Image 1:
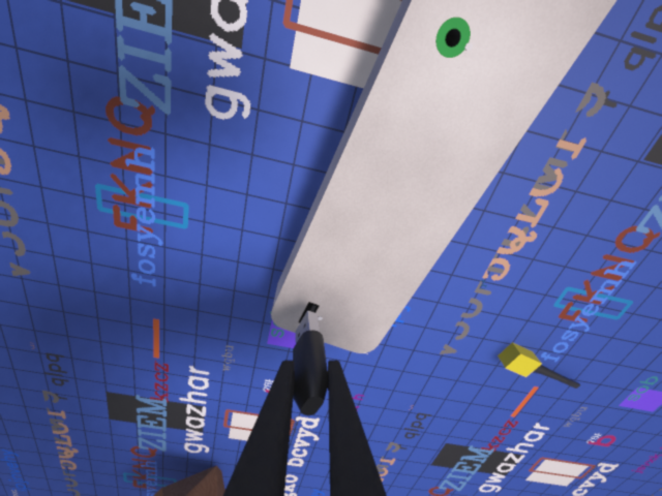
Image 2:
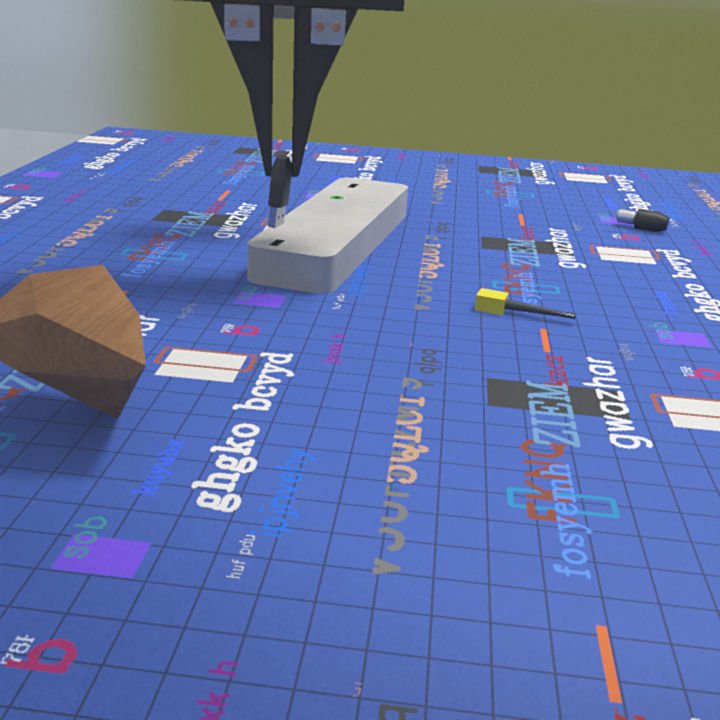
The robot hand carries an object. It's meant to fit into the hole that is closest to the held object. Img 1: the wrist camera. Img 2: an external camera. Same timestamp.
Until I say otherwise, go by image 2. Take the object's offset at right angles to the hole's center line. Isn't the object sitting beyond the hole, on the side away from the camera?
Yes

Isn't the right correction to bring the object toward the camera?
Yes

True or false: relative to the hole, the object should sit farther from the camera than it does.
False

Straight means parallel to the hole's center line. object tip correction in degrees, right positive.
5.2

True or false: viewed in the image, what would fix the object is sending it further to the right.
True

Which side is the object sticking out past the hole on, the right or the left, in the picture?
left
